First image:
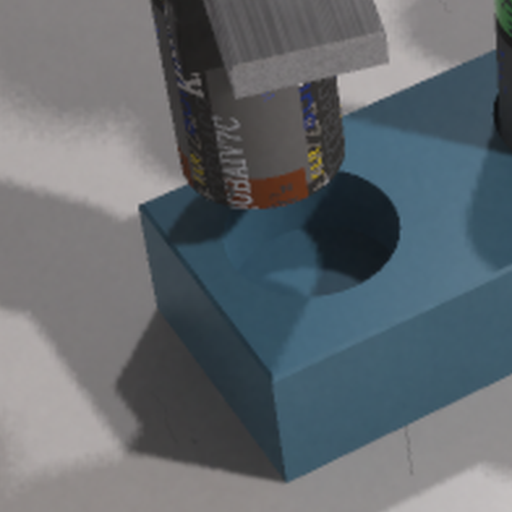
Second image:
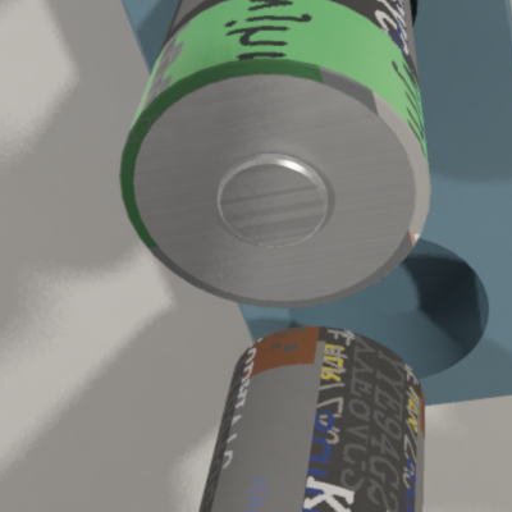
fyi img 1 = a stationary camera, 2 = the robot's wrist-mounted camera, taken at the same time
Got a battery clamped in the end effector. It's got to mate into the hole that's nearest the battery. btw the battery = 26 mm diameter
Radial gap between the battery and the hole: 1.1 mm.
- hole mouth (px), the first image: (312, 231)
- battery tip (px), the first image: (263, 155)
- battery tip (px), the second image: (327, 395)
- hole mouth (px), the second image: (387, 311)
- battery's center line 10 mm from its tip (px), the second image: (318, 461)
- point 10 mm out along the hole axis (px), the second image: (390, 368)
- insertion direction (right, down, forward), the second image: [0.07, -0.46, 0.88]
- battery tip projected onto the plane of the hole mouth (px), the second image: (329, 334)
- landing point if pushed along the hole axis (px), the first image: (270, 203)
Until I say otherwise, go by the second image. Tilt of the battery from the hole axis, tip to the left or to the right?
right
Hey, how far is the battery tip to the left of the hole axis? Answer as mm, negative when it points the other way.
8.4
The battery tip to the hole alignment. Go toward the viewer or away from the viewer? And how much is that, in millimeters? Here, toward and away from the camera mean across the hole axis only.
toward, 4.6 mm
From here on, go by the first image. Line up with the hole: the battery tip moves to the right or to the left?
right
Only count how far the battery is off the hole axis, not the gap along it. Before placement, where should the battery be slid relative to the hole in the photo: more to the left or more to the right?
It should be slid more to the right.
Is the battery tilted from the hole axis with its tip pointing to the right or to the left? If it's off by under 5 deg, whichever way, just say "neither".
neither
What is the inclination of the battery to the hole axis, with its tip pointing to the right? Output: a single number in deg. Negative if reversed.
1
